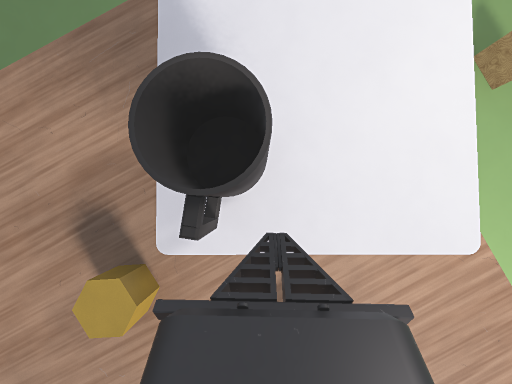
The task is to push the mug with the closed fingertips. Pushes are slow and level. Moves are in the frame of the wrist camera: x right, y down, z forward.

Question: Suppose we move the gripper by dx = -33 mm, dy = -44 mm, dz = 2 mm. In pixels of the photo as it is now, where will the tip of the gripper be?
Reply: (223, 164)

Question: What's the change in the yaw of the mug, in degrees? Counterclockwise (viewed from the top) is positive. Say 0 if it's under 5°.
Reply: 0

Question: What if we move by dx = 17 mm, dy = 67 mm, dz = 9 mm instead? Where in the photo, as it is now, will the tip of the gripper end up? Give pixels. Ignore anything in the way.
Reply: (300, 333)

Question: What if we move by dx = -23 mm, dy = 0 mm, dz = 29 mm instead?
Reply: (241, 227)

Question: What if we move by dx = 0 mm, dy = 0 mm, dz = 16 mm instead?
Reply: (274, 230)

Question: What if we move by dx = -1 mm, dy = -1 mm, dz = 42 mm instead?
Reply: (270, 223)

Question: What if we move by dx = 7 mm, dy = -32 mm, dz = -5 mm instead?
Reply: (288, 182)

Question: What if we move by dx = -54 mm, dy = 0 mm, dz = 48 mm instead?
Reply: (205, 223)

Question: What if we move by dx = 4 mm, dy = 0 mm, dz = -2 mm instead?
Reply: (282, 235)

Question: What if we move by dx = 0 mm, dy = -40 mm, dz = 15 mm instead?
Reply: (274, 172)
